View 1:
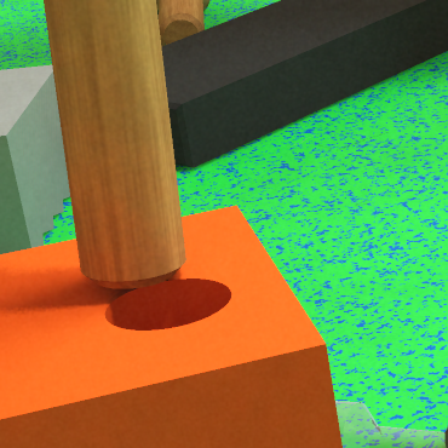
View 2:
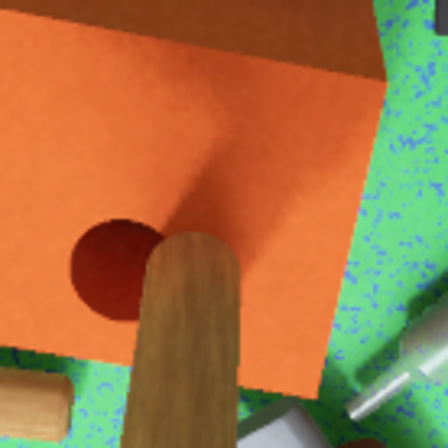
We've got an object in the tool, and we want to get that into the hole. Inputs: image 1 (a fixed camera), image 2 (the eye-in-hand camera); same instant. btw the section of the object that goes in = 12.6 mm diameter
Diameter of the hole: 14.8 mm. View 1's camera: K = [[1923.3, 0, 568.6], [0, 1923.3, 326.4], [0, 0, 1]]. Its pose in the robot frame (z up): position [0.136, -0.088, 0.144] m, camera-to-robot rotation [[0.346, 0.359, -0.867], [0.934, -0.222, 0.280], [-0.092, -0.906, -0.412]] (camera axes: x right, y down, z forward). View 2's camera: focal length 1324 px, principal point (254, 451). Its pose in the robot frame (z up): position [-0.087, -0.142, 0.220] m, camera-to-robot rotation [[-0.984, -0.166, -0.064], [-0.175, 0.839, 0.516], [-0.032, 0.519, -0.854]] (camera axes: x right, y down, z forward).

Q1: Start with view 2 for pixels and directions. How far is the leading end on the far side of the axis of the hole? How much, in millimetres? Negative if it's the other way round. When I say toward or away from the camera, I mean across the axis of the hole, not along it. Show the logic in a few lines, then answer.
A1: View 2: leading end at (194, 270), hole at (124, 271)
View 1: leading end at (135, 275), hole at (168, 303)
Let g be the gap along the axis, d the offset away from view 2's camera, and s the offset to the right in view 2
s ≈ 8.9 mm
In view 2 it looks -2.9 mm out along the axis: 0.42 g + 0.91 d - 0.05 s = -2.9
In view 1 it looks 4.1 mm out along the axis: 0.93 g + 0.01 d + 0.37 s = 4.1
Solving: g = 0.9 mm, d = -3.1 mm
=> -3.1
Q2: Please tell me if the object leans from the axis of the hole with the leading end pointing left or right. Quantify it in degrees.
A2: left, 2 deg
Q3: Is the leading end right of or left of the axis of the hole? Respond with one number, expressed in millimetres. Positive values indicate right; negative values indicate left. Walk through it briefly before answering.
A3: Leading end at (194, 270), hole at (124, 271)
Gap along the axis ≈ 0.8 mm
Pushed straight in, it lands at (194, 267)
Its miss has a component of 67.4 px right
Scale that way ≈ 7.57 px/mm
Offset = 67.4 / 7.57 = 8.9 mm
=> +8.9
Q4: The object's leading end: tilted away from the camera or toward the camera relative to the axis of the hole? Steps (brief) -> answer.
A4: Leading end at (194, 270)
30 mm back along its center line: (183, 395)
If it were straight, that would be at (175, 378)
The difference has a component of 15.8 px away from the camera
At about 7.8 px/mm, that's 15.8 / 7.8 = 2.0 mm
Its back end leans asin(2.0 / 30) = 4° that way, so its leading end points toward the camera
=> toward
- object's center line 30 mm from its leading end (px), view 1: (104, 30)
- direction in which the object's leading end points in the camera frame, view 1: [0.04, 0.93, 0.36]
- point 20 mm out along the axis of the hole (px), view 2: (105, 339)
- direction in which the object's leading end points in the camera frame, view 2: [0.01, -0.58, 0.81]
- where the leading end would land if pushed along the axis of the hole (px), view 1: (136, 281)
